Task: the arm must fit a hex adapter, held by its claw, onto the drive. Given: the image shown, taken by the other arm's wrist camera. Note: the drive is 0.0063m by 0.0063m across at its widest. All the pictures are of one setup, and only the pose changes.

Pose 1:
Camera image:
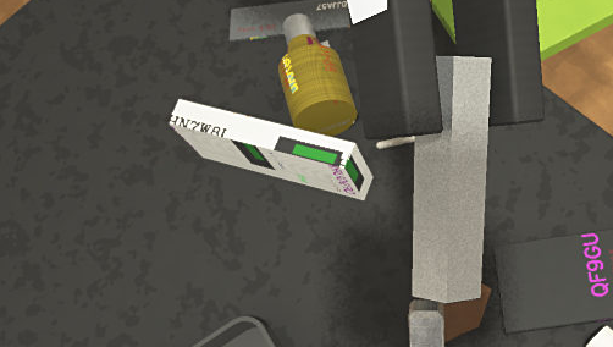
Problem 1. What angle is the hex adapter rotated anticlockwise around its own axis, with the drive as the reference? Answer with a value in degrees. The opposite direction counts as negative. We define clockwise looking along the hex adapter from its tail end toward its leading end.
0.7
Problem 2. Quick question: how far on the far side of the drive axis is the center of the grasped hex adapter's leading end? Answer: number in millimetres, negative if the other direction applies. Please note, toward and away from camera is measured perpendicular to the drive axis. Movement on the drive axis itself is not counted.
2.7
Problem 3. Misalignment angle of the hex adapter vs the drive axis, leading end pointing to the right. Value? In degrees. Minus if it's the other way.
-3.0
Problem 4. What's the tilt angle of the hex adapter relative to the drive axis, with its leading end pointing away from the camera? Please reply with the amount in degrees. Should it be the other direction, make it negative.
-8.9
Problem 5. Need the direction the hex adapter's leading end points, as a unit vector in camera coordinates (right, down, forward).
[-0.03, 0.96, 0.27]
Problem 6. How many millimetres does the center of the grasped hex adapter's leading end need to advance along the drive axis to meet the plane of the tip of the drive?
1.2 mm

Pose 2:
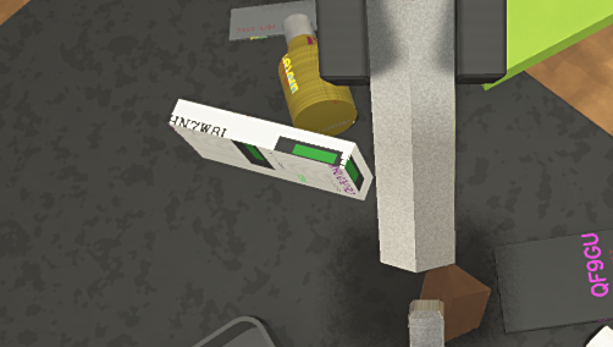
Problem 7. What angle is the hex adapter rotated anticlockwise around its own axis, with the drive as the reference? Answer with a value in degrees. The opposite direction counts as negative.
-1.7
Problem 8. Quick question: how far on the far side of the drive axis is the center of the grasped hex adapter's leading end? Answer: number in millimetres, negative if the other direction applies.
-2.8
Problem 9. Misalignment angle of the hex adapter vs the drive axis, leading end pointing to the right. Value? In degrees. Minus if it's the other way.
-0.5
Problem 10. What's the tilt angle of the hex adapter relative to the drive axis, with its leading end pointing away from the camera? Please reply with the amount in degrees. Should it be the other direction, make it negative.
2.2
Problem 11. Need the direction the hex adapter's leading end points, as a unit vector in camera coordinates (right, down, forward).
[0.01, 0.89, 0.45]
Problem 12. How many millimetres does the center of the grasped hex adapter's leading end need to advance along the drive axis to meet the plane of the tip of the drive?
11.4 mm

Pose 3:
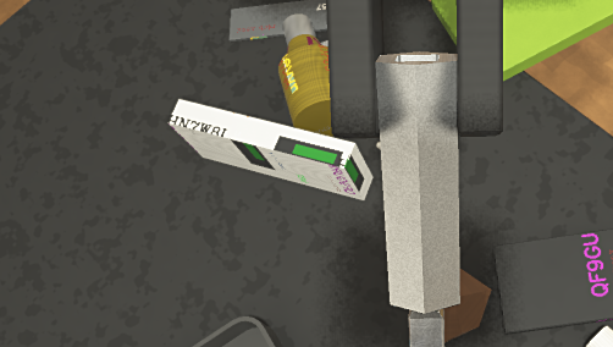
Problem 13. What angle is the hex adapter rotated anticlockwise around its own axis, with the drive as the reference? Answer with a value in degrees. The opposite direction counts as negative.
0.0
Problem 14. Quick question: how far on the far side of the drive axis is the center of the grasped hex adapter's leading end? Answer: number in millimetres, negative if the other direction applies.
0.0
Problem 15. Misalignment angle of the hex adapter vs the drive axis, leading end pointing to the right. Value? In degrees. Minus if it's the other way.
0.0
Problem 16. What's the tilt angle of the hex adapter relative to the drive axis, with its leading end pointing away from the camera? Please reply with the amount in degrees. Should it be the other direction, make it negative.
0.0
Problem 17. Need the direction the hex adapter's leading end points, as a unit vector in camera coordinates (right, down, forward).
[0.02, 0.91, 0.42]
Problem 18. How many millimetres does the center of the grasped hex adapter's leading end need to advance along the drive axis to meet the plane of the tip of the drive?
1.9 mm

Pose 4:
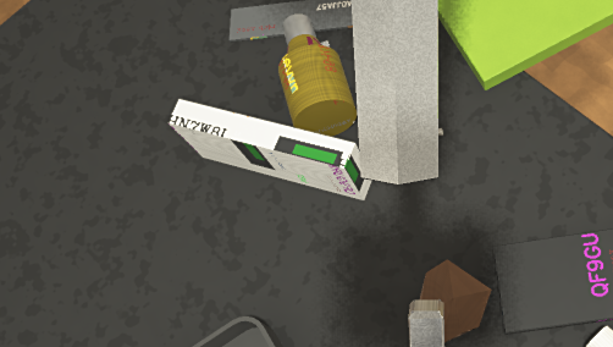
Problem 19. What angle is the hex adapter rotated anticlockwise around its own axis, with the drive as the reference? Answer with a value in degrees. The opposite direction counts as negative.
0.8
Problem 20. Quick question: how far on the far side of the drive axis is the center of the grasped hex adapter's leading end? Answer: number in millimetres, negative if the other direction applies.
-1.5
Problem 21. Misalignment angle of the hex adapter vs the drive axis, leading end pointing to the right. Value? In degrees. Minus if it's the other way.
-1.1
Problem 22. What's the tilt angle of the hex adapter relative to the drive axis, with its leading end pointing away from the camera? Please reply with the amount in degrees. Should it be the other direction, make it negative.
0.6
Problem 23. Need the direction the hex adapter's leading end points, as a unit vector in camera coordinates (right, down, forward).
[0.00, 0.90, 0.43]
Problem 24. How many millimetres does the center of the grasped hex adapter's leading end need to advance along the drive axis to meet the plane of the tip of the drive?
26.0 mm

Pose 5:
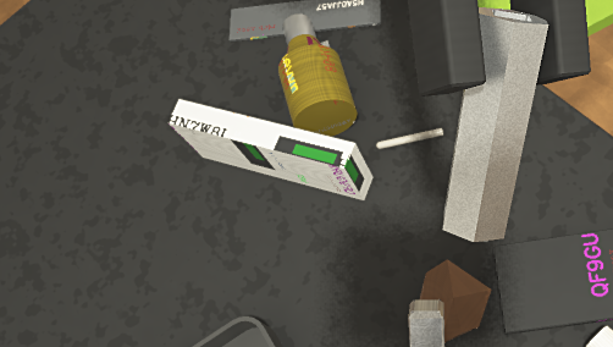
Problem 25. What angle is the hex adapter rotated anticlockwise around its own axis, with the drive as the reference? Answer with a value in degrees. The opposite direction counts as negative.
-0.2
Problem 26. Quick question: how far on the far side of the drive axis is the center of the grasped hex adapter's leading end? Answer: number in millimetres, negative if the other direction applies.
20.3
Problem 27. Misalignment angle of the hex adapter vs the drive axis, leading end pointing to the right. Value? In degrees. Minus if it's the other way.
-9.5
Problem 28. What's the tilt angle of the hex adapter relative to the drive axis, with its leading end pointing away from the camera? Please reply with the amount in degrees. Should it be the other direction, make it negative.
3.9
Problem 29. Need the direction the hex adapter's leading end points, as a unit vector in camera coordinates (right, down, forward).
[-0.15, 0.87, 0.47]
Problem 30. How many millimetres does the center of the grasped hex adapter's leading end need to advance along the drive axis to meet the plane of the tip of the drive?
7.1 mm

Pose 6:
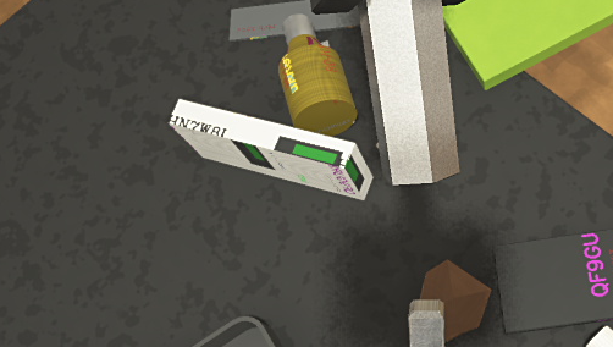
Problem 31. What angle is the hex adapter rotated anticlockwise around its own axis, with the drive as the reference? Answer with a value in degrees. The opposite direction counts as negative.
19.4
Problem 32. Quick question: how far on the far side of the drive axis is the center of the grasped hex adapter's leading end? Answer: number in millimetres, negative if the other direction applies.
8.6
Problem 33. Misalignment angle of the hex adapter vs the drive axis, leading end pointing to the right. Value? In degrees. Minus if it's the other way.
5.1
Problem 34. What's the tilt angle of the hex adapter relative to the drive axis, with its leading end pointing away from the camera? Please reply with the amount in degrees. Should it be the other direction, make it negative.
-3.4
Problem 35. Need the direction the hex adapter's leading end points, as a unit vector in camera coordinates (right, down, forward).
[0.11, 0.92, 0.37]
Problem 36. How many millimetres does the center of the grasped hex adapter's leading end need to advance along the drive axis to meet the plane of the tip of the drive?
22.0 mm

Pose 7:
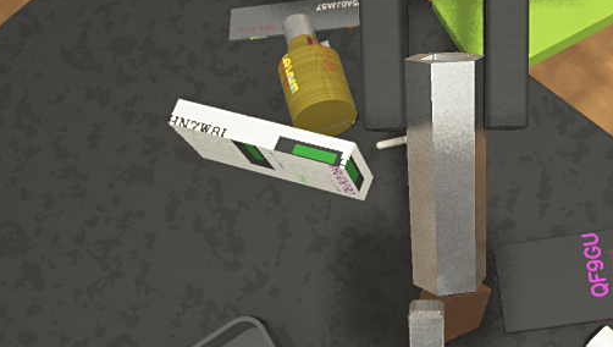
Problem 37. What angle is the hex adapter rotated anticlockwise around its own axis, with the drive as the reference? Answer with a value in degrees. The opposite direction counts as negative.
-17.7
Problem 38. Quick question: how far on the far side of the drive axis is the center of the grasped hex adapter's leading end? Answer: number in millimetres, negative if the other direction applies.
8.5
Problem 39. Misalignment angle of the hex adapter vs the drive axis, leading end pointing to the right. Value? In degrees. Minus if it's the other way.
0.1
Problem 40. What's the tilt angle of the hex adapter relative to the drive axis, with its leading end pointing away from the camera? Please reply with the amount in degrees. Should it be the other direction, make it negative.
-0.8
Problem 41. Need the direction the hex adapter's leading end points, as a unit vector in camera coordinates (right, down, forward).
[0.02, 0.91, 0.41]
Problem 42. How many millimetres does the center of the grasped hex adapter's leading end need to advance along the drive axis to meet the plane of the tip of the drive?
0.6 mm

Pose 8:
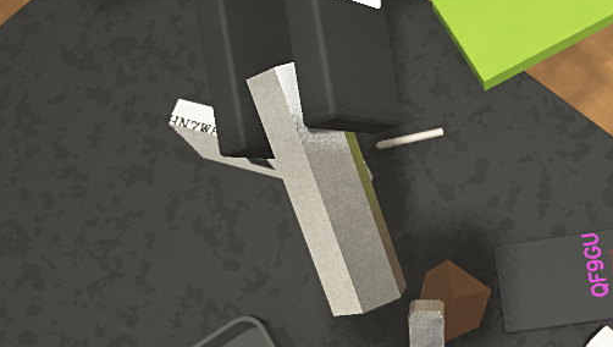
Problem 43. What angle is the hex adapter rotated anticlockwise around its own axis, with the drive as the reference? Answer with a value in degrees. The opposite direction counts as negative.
-2.1
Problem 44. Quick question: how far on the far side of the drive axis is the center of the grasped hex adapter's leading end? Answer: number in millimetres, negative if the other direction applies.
-2.1
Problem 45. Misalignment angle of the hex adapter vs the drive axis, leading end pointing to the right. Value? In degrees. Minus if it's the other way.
15.5
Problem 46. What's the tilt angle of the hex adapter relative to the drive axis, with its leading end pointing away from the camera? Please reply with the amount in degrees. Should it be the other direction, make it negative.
-12.6
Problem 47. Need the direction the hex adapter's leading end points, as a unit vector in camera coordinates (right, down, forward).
[0.30, 0.93, 0.22]
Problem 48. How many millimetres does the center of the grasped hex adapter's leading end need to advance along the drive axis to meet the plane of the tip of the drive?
2.5 mm
